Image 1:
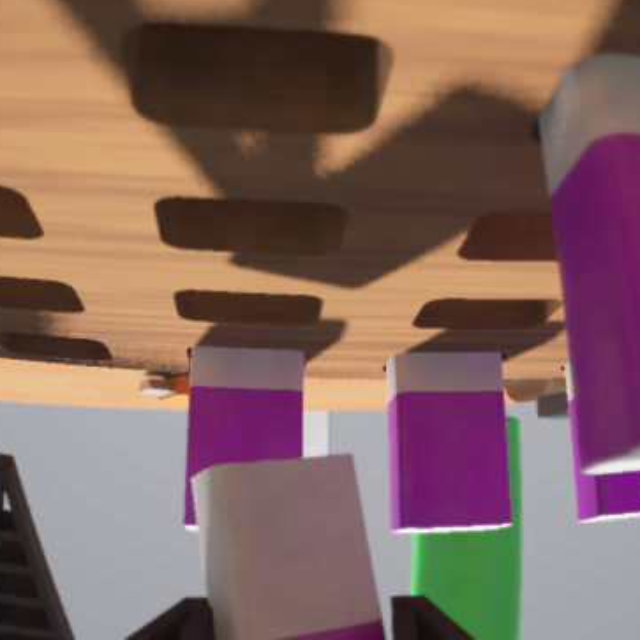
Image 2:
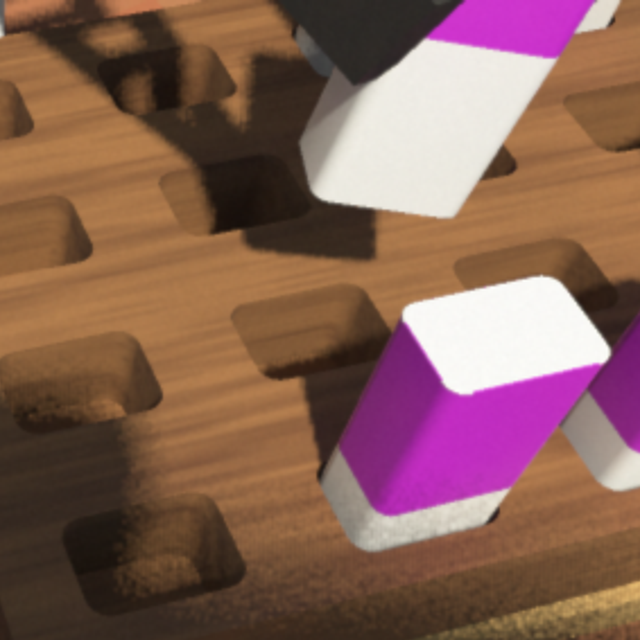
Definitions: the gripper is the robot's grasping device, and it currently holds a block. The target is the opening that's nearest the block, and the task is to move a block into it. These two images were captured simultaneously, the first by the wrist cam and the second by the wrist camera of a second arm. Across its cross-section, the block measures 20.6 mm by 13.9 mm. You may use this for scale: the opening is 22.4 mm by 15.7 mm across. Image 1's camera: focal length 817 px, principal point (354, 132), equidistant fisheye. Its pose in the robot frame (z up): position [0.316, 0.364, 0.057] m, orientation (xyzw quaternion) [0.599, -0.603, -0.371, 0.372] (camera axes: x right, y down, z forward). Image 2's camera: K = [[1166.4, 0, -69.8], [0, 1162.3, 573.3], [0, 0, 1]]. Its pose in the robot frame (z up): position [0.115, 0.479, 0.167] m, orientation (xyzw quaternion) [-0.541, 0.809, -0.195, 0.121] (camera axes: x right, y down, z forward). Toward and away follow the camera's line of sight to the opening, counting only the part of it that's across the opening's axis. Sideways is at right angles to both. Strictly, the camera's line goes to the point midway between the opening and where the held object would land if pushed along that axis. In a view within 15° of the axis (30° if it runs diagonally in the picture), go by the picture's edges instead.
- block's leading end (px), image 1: (271, 466)
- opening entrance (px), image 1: (248, 309)
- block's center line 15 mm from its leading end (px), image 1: (287, 571)
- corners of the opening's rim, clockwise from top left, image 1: (171, 288), (326, 295), (317, 326), (179, 320)
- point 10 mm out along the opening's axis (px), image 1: (246, 372)
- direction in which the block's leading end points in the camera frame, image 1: [-0.17, -0.86, 0.49]
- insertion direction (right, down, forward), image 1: [-0.01, -0.86, 0.51]
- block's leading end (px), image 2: (377, 176)
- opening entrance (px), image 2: (313, 330)
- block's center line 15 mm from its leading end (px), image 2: (432, 77)
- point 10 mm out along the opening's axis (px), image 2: (332, 282)
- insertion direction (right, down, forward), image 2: [0.00, 0.51, 0.86]
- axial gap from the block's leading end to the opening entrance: 2.47 cm
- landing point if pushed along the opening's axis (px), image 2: (324, 305)
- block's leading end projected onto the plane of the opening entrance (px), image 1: (274, 301)

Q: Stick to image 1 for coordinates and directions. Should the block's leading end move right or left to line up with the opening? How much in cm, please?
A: 0.39 cm left

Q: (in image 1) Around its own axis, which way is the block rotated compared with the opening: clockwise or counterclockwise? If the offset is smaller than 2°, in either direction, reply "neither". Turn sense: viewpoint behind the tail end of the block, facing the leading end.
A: clockwise

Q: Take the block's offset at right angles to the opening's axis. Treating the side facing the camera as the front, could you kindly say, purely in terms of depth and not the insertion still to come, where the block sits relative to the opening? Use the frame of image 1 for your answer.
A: In front of it

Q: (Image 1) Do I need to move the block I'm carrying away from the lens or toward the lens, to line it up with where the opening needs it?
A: I need to move it away from the lens.

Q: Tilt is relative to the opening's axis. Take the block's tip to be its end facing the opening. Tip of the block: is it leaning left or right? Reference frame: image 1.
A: Left.
